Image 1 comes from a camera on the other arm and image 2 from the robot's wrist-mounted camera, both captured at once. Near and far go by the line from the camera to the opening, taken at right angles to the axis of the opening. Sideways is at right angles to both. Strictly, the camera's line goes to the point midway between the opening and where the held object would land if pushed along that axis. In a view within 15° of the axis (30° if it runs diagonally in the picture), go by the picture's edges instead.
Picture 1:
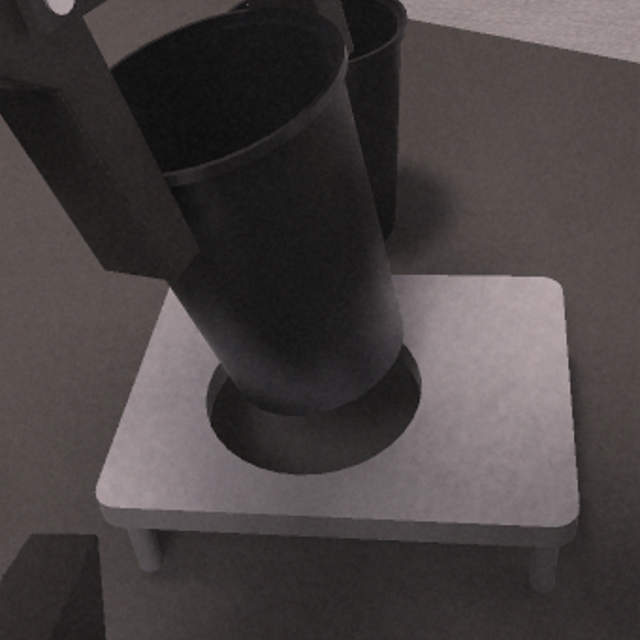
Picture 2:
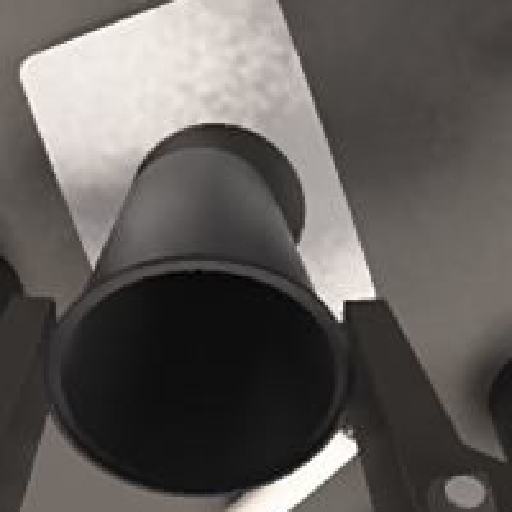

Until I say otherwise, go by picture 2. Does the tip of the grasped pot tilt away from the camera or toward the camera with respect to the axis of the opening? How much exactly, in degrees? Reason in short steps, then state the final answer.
If it were straight, the grasped pot would be seen about 17° from end-on
It's seen about 25° from end-on
Its tail end leans 25 - 17 = 8° away from the camera, so its tip points toward the camera
Answer: Toward, 8°
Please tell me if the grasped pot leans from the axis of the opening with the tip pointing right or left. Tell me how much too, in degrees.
Left, 9°
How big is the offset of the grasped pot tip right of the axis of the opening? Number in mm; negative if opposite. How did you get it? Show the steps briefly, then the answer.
Tip at (200, 220), opening at (215, 211)
Gap along the axis ≈ 10.1 mm
Pushed straight in, it lands at (204, 209)
Its miss has a component of 11.0 px left
Scale that way ≈ 4.04 px/mm
Offset = 11.0 / 4.04 = 2.7 mm
Answer: -2.7
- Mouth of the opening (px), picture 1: (313, 387)
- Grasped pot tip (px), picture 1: (317, 344)
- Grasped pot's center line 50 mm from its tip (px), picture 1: (231, 148)
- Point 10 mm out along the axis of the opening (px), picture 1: (308, 353)
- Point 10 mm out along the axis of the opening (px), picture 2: (211, 222)
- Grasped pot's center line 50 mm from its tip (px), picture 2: (199, 346)
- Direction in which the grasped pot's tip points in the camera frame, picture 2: [0.02, -0.27, 0.96]
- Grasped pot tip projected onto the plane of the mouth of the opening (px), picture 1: (321, 379)
